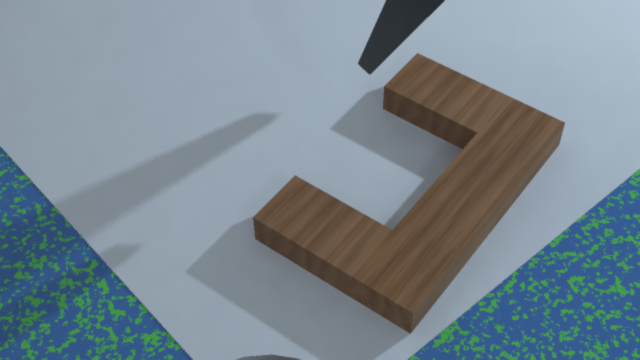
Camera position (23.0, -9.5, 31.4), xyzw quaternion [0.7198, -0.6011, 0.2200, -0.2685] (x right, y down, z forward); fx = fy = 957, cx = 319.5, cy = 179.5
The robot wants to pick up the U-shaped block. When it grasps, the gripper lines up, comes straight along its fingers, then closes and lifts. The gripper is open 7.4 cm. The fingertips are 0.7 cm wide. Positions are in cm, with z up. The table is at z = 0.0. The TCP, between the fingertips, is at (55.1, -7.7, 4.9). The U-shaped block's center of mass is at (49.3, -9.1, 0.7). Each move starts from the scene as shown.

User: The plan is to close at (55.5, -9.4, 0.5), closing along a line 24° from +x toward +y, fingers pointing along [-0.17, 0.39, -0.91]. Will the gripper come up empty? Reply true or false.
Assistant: true

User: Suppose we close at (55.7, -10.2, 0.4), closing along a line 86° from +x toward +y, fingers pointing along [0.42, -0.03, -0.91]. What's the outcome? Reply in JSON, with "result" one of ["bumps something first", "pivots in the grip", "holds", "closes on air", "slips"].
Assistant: {"result": "slips"}

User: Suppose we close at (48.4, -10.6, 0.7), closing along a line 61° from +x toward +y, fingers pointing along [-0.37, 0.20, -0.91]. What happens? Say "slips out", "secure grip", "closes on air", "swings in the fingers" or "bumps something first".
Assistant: secure grip

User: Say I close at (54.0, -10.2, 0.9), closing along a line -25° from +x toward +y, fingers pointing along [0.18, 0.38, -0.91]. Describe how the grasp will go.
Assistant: It's held firmly, and lifts cleanly.

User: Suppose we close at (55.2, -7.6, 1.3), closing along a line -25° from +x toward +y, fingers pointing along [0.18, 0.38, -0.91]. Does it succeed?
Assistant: Yes

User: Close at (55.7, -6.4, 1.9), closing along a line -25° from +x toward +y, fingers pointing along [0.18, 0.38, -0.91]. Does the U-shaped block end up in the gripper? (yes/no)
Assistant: no

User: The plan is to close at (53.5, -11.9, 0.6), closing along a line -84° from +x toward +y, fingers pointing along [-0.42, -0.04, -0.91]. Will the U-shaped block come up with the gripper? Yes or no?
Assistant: No
